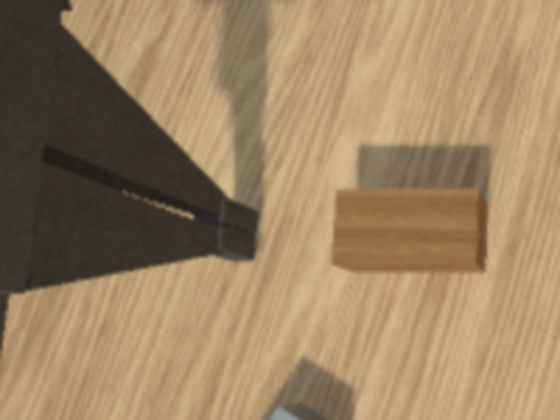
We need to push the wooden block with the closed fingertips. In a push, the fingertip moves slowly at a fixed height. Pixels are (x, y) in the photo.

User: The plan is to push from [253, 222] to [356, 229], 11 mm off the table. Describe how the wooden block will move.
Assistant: It slides along with almost no turn.
